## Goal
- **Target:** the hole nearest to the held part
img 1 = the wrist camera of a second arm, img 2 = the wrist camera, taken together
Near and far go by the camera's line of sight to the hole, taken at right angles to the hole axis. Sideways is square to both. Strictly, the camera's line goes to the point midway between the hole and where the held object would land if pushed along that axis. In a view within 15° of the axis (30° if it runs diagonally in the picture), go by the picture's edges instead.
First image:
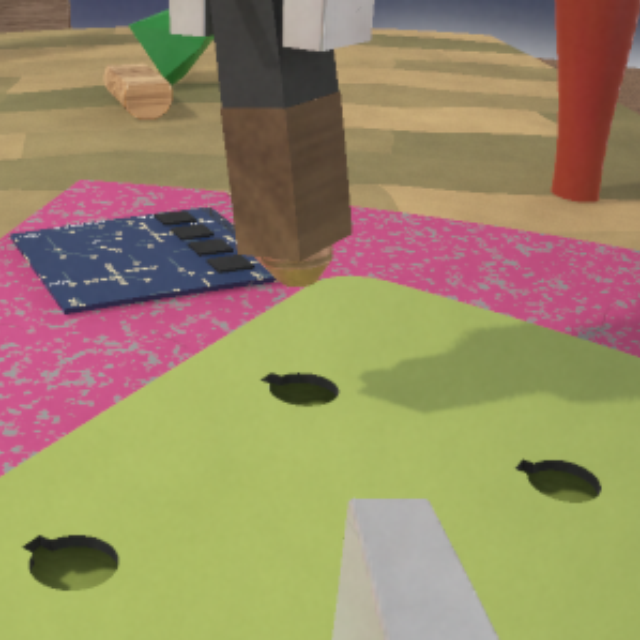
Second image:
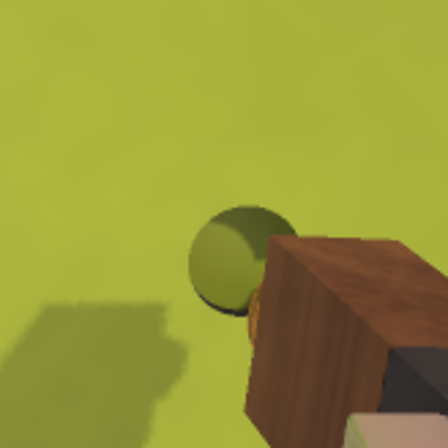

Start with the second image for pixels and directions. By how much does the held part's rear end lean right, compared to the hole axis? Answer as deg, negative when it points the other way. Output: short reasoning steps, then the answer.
Leading end at (294, 299)
20 mm back along its center line: (372, 378)
If it were straight, that would be at (343, 382)
The difference has a component of 27.5 px right
At about 11.18 px/mm, that's 27.5 / 11.18 = 2.5 mm
Its rear end leans asin(2.5 / 20) = 7° that way, so its leading end points left
=> 7

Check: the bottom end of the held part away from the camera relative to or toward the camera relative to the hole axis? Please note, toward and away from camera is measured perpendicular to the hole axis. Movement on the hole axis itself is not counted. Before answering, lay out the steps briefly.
The second image: leading end at (294, 299), hole at (245, 262)
The first image: leading end at (299, 281), hole at (304, 389)
Let g be the gap along the axis, d the offset away from the second image's camera, and s the offset to the right in the second image
s ≈ 2.5 mm
In the second image it looks 5.8 mm out along the axis: 0.38 g + 0.92 d - 0.02 s = 5.8
In the first image it looks 20.0 mm out along the axis: 0.88 g + 0.47 d - 0.05 s = 20.0
Solving: g = 25.0 mm, d = -4.0 mm
=> toward

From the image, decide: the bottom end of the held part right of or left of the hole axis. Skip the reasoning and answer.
right
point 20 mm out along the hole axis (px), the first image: (309, 297)
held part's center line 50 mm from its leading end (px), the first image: (271, 12)
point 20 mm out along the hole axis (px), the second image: (281, 325)
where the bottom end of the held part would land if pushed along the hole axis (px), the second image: (247, 224)
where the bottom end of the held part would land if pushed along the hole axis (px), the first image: (293, 398)
